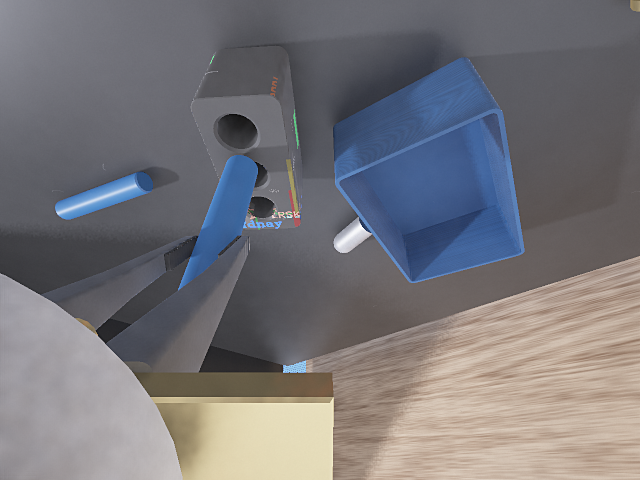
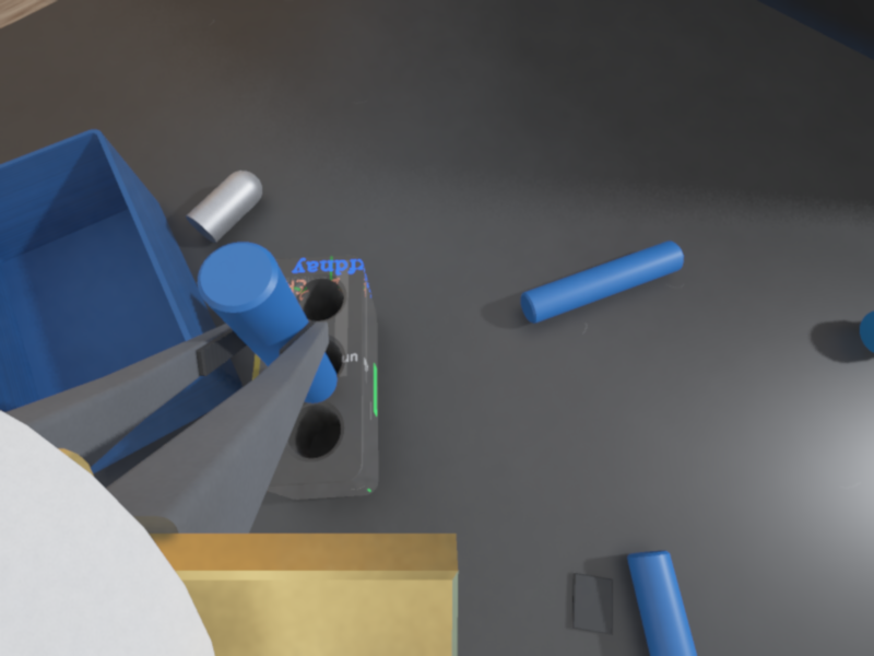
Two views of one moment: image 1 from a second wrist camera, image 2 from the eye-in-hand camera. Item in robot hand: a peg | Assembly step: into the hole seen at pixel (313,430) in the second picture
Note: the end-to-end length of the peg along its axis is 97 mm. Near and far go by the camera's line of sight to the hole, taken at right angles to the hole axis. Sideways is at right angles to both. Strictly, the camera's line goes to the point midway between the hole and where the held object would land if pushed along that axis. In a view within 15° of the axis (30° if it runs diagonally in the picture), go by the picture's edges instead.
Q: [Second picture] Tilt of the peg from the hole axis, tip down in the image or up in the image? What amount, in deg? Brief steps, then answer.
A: Tip at (314,381)
50 mm back along its center line: (285,341)
If it were straight, that would be at (279,334)
The difference has a component of 6.5 px down in the image
At about 2.89 px/mm, that's 6.5 / 2.89 = 2.2 mm
Its back end leans asin(2.2 / 50) = 3° that way, so its tip points up in the image
Answer: 3° up
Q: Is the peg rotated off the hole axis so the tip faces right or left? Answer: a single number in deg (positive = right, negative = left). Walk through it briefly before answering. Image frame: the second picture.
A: Tip at (314,381)
50 mm back along its center line: (285,341)
If it were straight, that would be at (279,334)
The difference has a component of 6.7 px right
At about 3.09 px/mm, that's 6.7 / 3.09 = 2.2 mm
Its back end leans asin(2.2 / 50) = 3° that way, so its tip points left
Answer: -3
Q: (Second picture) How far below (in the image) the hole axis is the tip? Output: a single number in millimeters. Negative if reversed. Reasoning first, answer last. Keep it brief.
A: Tip at (314,381), hole at (313,430)
Gap along the axis ≈ 5.0 mm
Pushed straight in, it lands at (317,385)
Its miss has a component of 44.9 px up in the image
Scale that way ≈ 2.35 px/mm
Offset = 44.9 / 2.35 = 19.1 mm
Answer: -19.1
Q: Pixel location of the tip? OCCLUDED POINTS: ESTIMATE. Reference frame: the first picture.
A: (242,167)
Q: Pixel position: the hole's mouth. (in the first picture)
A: (237,134)
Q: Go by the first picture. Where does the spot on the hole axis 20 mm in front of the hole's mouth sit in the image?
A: (231,157)
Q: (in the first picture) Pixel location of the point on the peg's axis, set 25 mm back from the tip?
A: (233,195)
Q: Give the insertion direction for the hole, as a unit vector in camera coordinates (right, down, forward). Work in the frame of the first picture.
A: [0.00, -0.80, 0.61]
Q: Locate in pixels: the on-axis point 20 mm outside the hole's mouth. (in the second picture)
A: (300,418)
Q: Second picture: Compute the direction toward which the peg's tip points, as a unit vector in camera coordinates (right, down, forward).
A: [-0.04, 0.36, 0.93]
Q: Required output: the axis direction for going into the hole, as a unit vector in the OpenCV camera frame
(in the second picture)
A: [0.00, 0.40, 0.91]
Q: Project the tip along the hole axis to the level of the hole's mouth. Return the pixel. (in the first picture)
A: (243,161)
